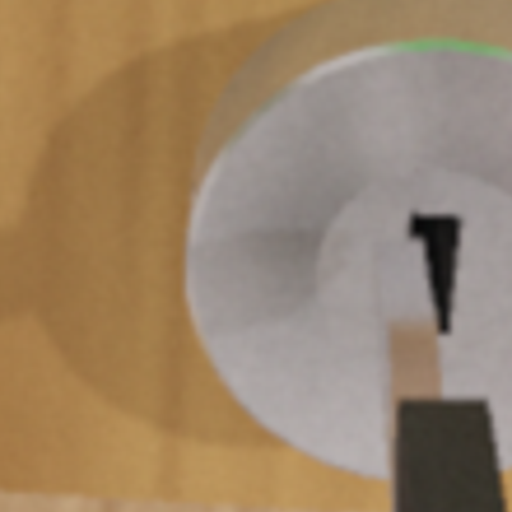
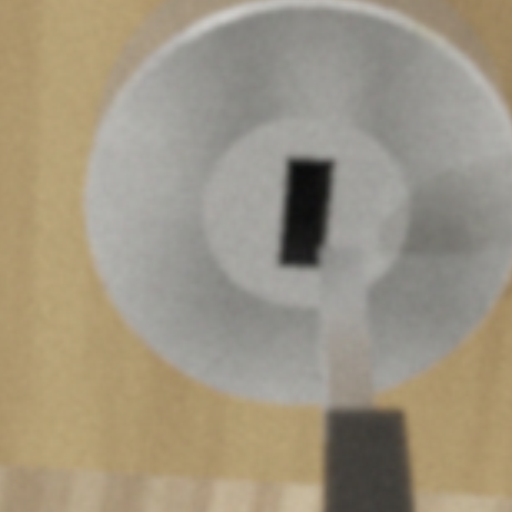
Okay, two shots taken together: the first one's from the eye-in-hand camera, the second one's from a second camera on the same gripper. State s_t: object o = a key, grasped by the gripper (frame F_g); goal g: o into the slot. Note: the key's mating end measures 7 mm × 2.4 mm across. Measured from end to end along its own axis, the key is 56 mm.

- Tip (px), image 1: (397, 256)
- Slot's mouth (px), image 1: (429, 274)
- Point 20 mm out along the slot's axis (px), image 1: (448, 445)
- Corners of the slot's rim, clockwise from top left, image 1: (409, 211), (463, 215), (450, 335), (397, 332)
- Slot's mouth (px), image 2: (306, 213)
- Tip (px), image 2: (339, 278)
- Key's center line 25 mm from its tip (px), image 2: (350, 478)
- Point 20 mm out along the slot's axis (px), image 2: (313, 353)
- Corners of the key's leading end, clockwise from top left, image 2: (320, 262), (359, 262), (358, 293), (319, 293)
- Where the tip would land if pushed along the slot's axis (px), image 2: (337, 254)
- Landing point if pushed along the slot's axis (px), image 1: (394, 229)

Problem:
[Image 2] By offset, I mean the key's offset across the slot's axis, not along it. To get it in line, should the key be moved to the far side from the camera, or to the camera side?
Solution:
To the camera side, 3.0 mm.

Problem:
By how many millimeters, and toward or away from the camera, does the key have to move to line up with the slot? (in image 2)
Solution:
3.0 mm toward the camera.

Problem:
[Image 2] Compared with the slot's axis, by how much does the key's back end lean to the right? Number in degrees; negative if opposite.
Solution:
-0.5

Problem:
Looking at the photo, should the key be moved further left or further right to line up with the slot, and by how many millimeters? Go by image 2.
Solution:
Further left, 1.8 mm

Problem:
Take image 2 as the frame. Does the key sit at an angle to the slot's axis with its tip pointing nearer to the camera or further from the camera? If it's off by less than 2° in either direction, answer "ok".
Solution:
ok

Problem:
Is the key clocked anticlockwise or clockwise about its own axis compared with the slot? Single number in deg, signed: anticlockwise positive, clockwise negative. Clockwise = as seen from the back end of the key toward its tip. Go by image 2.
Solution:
4.1
